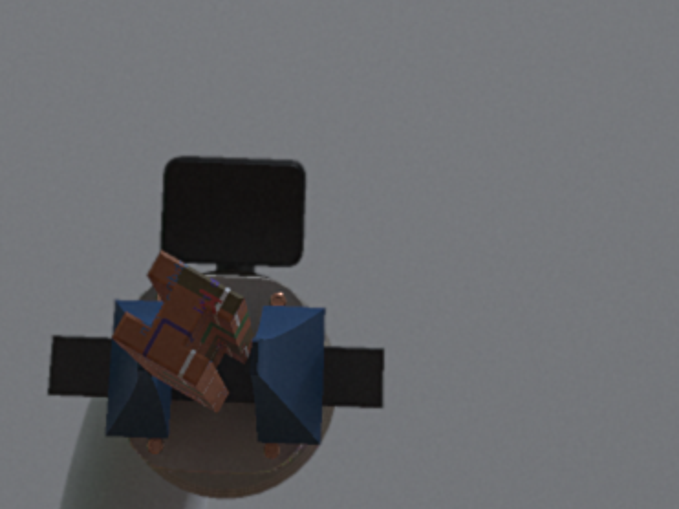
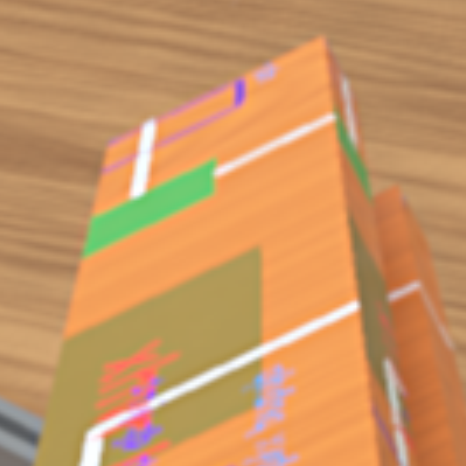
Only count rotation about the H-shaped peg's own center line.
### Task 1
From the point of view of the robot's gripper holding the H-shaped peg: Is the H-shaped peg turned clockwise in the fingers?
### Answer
No
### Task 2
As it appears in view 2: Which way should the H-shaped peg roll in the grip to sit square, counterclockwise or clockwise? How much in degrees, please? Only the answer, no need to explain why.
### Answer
27 deg clockwise
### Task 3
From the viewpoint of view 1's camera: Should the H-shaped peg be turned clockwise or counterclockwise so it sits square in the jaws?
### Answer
Counterclockwise
